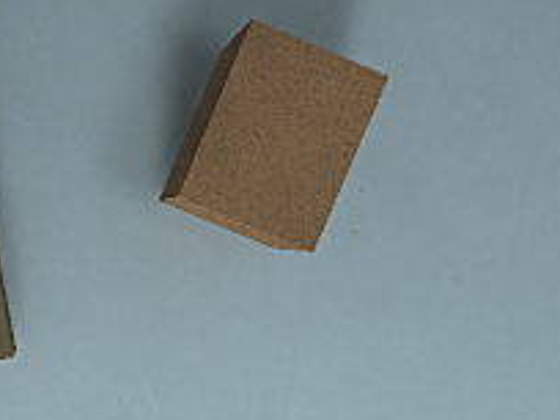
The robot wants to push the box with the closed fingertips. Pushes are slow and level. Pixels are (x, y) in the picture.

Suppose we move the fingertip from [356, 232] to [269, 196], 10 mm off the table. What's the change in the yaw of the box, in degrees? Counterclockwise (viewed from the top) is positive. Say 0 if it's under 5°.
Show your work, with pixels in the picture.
In the picture, it goes mostly left.
The center of mass is at [264, 144]. Projected to the push's height, it's at [254, 147].
The push's line passes below the center of mass.
Pushing left, below the center of mass, turns it clockwise.
Answer: -37
